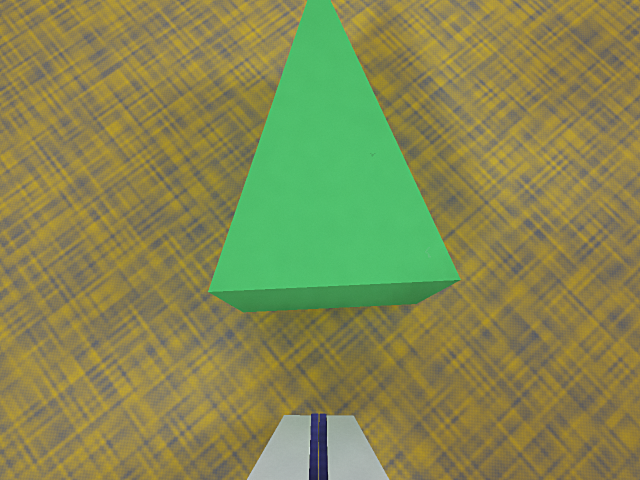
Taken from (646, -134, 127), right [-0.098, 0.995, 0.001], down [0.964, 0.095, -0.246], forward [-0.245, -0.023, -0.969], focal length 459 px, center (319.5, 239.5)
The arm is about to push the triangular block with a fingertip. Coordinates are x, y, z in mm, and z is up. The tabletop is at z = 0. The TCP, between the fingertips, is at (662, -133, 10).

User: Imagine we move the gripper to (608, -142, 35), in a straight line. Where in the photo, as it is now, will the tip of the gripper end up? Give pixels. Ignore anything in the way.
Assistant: (299, 173)

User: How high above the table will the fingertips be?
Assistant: 35 mm

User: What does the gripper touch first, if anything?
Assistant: The triangular block

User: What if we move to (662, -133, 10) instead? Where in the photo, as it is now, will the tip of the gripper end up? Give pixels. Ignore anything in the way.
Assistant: (318, 426)

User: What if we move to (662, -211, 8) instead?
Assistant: (1, 391)
